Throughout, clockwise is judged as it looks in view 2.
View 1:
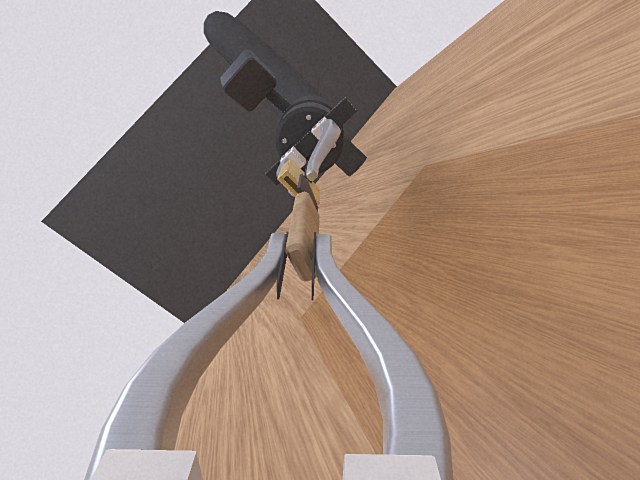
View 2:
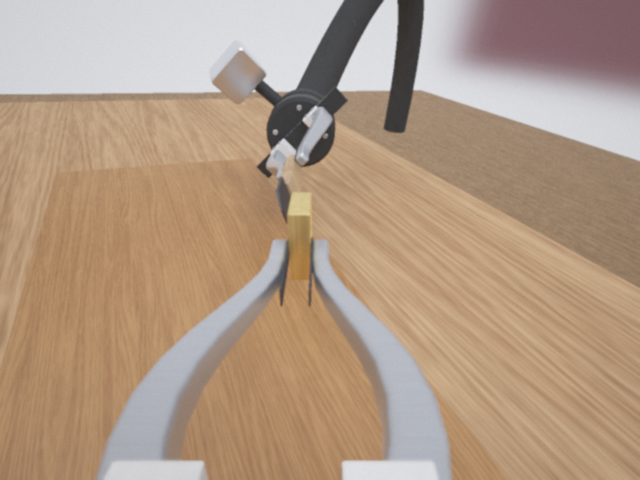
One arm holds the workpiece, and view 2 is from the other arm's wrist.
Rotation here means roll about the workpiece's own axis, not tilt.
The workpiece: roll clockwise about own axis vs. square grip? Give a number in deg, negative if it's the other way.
24
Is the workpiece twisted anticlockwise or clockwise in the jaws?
Clockwise
